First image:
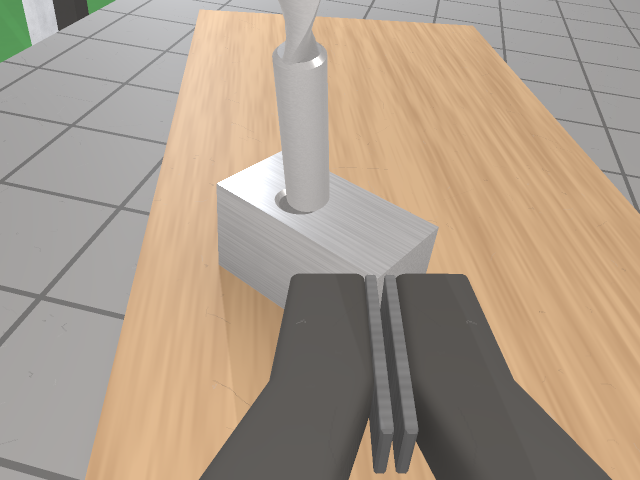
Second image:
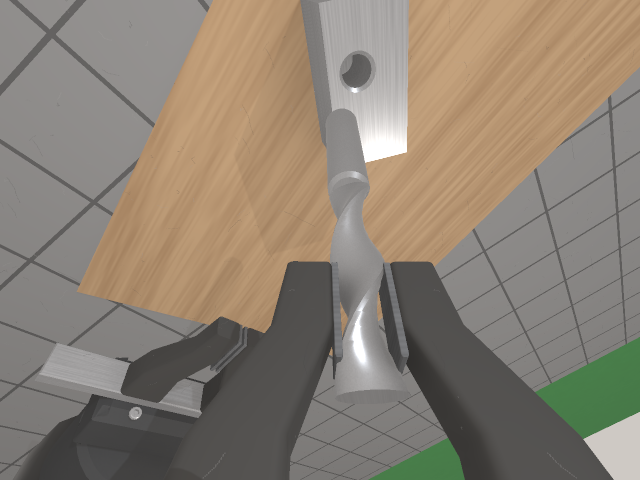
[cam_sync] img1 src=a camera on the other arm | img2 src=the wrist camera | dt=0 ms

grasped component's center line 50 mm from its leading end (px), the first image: (299, 52)
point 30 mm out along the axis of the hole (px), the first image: (304, 121)
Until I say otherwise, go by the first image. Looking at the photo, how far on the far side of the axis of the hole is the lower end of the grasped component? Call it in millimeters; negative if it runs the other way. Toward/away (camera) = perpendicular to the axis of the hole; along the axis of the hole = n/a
-19
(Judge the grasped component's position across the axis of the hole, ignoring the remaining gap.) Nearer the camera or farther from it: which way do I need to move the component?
Farther from it.
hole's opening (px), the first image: (298, 200)
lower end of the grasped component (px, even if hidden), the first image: (308, 198)
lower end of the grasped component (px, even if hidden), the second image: (341, 122)
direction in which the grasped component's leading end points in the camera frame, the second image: [0.00, -0.67, 0.74]
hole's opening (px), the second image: (357, 72)
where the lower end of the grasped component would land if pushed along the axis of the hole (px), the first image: (304, 235)
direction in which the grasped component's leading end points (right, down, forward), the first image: [0.04, 0.63, 0.77]
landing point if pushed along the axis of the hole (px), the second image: (332, 112)
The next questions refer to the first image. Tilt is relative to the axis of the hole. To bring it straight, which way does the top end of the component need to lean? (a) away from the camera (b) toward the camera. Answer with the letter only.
a
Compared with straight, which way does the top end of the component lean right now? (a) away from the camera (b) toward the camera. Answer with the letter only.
b
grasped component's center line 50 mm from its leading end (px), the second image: (348, 190)
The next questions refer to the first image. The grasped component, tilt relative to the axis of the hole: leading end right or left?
right
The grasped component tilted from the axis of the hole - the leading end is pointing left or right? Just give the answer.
right
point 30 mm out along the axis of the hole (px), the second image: (384, 89)
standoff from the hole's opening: 14 mm
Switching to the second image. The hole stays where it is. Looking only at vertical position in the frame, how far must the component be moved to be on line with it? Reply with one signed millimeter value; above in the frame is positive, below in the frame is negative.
+16 mm
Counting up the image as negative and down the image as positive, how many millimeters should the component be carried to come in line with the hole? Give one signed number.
-16 mm
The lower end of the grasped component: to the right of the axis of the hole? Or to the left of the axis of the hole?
left
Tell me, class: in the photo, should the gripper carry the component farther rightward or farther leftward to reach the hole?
It should carry it farther rightward.
